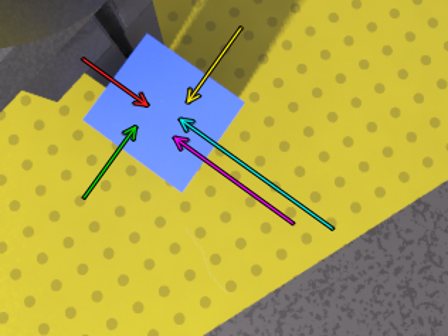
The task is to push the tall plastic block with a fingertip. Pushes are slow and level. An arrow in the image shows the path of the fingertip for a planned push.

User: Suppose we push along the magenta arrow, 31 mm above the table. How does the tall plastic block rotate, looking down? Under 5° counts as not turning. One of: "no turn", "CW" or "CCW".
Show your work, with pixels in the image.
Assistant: The push goes from [293, 223] to [174, 138].
In the image, it goes mostly left.
The center of mass is at [170, 119].
The push's line passes below the center of mass.
Pushing left, below the center of mass, turns it clockwise.
Answer: CW
